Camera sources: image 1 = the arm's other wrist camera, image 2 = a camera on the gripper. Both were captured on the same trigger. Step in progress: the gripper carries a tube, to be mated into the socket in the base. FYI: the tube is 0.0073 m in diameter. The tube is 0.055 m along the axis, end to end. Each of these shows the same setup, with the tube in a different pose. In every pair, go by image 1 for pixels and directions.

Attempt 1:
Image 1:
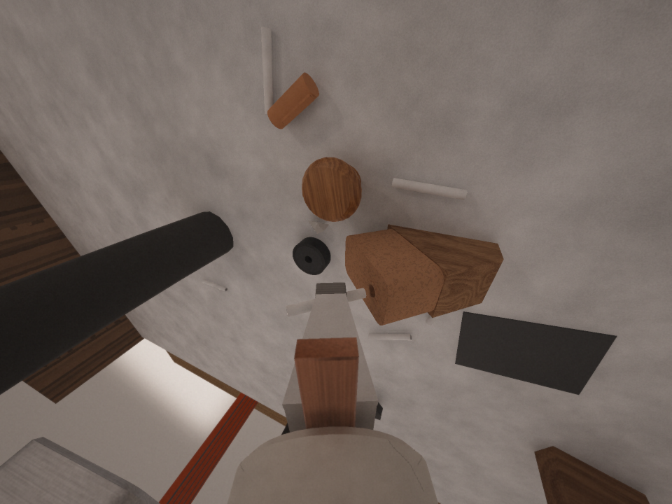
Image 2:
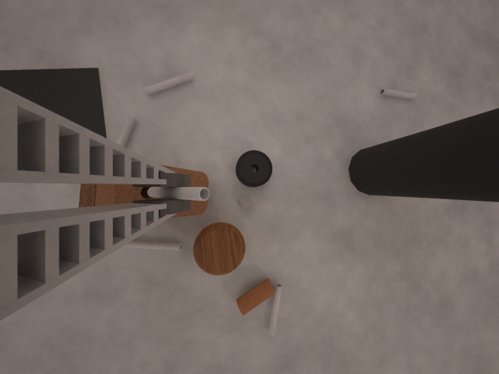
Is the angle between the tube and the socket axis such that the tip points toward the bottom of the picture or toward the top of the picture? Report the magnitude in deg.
0 degrees
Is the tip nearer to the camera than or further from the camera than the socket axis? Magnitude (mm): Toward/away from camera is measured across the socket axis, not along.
0.5 mm further
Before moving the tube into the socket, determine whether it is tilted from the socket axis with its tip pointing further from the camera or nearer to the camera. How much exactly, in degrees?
0 degrees
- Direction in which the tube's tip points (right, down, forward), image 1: [0.95, -0.17, 0.27]

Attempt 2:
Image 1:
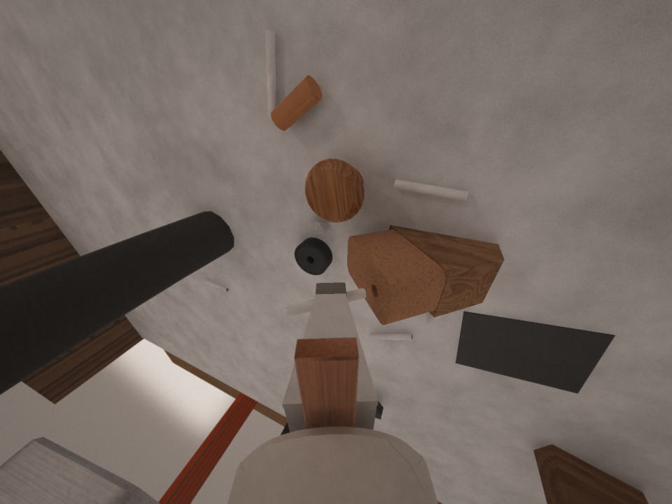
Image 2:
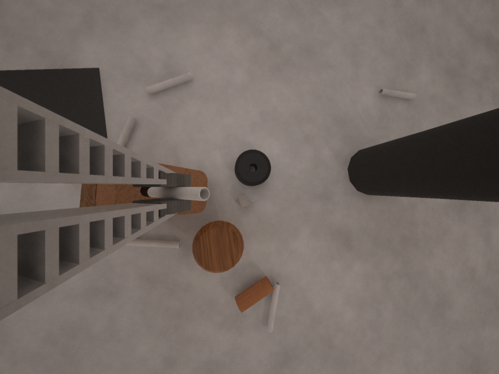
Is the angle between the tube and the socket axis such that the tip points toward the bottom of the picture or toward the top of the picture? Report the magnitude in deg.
0 degrees
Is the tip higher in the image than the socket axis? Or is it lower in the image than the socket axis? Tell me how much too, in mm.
0.4 mm higher
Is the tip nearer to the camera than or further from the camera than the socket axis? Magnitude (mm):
1.0 mm nearer
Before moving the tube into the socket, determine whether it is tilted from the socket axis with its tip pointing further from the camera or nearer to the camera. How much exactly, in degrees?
0 degrees
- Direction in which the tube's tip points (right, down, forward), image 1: [0.95, -0.17, 0.27]
